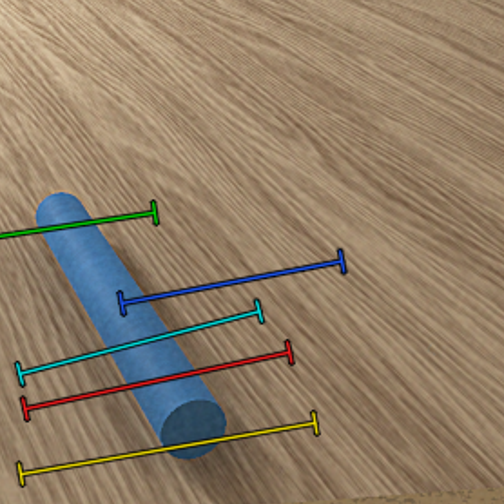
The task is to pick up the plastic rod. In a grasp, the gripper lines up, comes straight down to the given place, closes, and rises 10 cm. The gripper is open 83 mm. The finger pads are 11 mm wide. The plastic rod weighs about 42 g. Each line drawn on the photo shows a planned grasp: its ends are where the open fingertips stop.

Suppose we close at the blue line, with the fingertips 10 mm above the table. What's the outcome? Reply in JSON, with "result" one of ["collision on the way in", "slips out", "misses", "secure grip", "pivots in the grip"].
{"result": "collision on the way in"}
